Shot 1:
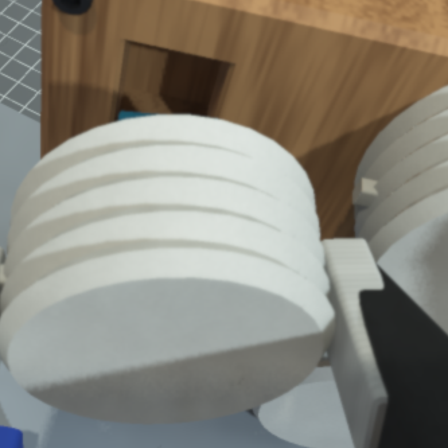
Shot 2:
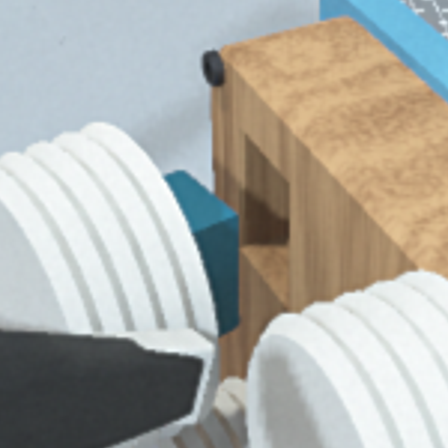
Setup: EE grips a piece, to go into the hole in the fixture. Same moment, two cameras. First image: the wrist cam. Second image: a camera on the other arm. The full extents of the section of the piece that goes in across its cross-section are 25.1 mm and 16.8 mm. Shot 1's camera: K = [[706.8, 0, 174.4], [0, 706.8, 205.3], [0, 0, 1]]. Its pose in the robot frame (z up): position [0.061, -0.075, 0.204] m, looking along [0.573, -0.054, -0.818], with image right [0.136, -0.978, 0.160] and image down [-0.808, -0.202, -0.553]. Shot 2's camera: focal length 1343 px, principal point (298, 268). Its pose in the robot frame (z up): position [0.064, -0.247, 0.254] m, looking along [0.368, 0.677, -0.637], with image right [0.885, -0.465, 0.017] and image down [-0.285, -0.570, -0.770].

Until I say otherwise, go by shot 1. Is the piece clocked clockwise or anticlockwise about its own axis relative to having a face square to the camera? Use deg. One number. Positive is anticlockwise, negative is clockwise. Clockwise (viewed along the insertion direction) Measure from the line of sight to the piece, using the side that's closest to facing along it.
-8

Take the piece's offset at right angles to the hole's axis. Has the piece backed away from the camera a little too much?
Yes

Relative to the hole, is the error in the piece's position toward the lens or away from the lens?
Away from the lens

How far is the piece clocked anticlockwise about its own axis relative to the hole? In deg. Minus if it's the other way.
1

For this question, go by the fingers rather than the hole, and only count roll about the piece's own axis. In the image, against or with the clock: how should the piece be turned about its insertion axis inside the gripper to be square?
against the clock

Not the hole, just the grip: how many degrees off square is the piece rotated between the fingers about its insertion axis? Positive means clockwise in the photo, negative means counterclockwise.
8°

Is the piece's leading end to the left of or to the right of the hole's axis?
right

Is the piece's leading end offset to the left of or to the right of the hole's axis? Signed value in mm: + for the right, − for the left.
0.9

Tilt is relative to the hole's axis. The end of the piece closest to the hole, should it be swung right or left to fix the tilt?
It should be swung right.
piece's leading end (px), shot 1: (160, 160)
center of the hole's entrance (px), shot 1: (165, 107)
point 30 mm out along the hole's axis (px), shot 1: (138, 245)
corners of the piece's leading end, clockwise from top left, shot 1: (121, 111), (218, 118), (193, 201), (110, 196)
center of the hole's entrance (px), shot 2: (263, 218)
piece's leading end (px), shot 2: (213, 248)
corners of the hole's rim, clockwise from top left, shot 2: (240, 131), (287, 185), (285, 303), (242, 247)
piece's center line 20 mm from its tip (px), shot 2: (115, 289)
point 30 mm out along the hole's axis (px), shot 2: (105, 266)
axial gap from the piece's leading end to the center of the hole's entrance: 10.3 mm
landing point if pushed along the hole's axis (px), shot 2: (265, 231)
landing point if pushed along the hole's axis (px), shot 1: (169, 117)

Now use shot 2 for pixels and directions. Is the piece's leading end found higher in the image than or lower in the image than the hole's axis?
lower

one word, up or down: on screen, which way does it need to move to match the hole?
up
